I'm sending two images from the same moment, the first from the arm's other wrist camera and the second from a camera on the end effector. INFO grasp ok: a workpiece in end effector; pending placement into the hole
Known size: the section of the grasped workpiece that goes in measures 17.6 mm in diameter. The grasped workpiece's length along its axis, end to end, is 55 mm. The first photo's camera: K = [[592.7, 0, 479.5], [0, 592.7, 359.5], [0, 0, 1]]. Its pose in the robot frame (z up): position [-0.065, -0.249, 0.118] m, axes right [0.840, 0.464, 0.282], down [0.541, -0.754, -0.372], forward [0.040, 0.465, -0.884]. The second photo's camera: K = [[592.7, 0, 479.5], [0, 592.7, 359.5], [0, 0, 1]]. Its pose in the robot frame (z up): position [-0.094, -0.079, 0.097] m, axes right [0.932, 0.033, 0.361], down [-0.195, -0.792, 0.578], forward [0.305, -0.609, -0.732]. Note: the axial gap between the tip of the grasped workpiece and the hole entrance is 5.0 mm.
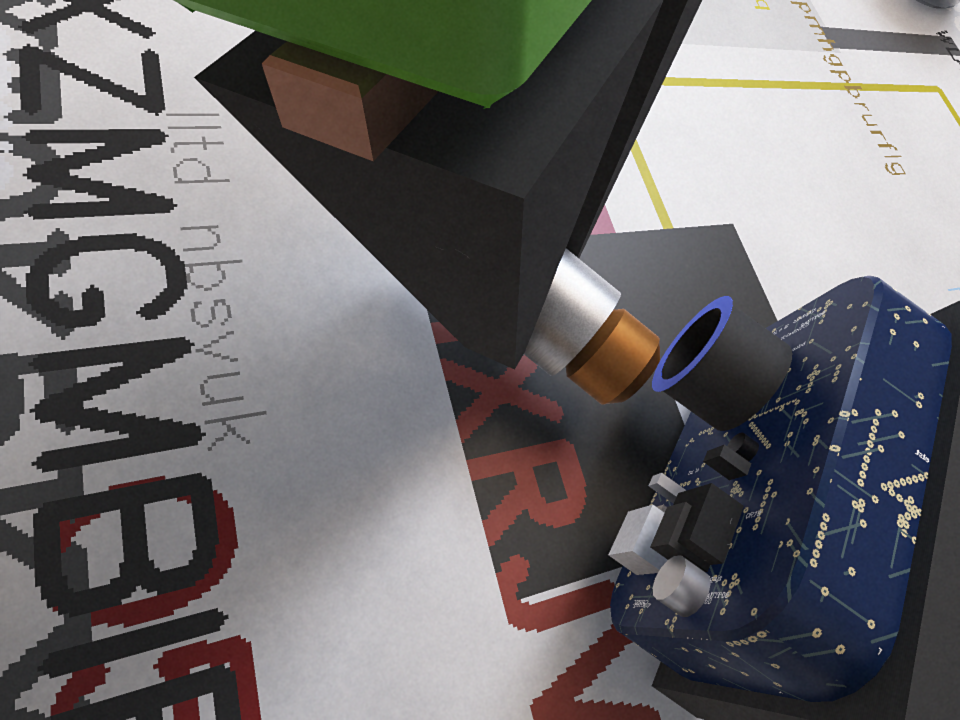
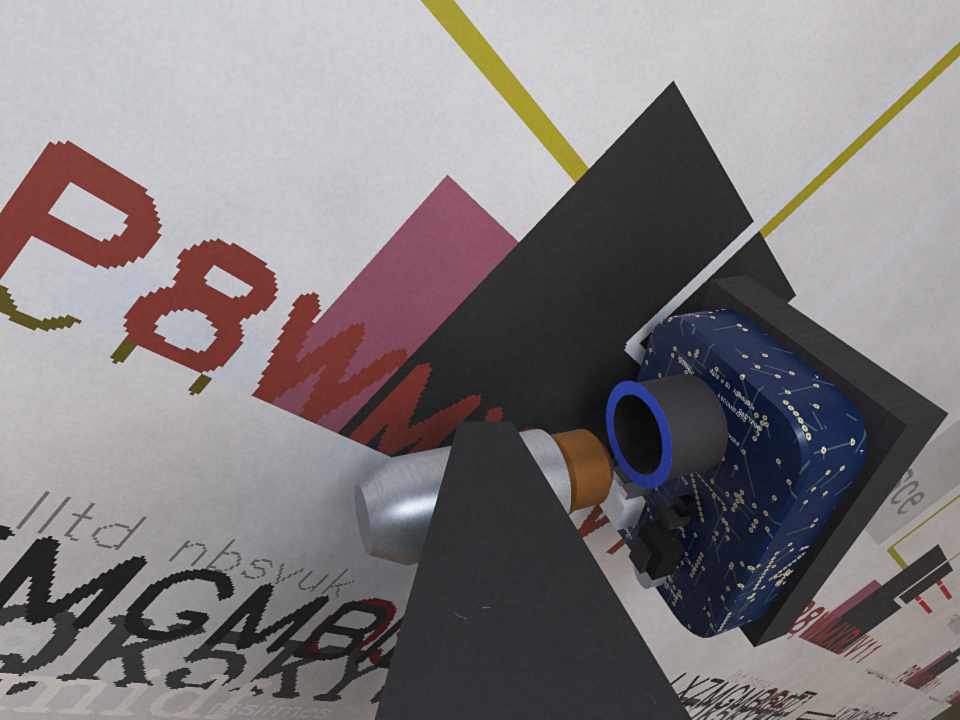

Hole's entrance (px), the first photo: (690, 344)
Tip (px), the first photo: (638, 378)
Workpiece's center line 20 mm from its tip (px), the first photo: (561, 315)
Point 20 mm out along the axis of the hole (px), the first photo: (610, 287)
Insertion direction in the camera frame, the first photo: [0.82, 0.58, 0.02]
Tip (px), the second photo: (597, 464)
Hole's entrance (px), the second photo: (636, 434)
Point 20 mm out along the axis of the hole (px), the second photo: (555, 453)
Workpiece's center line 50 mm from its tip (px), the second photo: (388, 513)
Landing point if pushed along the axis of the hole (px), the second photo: (615, 459)
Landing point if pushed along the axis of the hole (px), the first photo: (659, 393)
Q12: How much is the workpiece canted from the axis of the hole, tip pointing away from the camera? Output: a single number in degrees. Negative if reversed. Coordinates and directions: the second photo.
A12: +4
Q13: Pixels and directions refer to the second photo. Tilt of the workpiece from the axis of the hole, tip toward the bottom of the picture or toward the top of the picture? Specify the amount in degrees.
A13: Down, 1°
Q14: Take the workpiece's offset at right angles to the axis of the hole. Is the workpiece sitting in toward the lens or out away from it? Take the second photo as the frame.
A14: out
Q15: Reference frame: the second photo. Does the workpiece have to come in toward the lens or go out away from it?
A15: in
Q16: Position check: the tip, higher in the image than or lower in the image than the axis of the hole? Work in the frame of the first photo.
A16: Lower
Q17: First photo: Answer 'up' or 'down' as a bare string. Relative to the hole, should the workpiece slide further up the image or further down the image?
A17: up
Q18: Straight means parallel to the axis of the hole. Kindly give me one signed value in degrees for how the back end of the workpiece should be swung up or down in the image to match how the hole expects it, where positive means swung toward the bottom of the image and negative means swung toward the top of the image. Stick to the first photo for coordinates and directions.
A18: +4°
